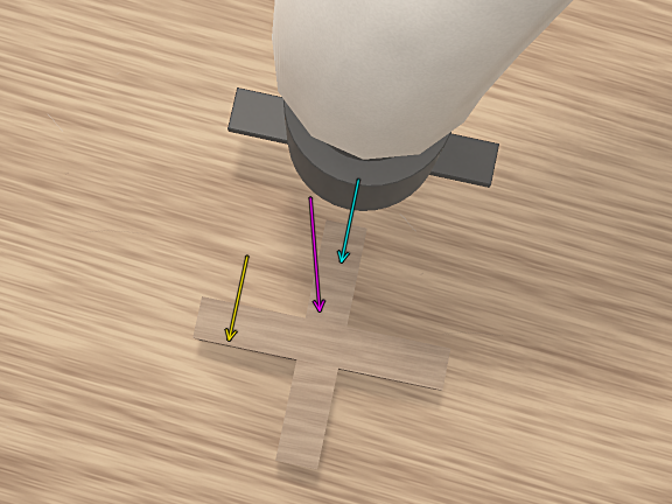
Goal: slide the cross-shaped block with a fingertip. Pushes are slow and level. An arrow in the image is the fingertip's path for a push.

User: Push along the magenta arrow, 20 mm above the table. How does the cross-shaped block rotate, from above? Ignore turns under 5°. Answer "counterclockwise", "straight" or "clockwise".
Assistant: clockwise
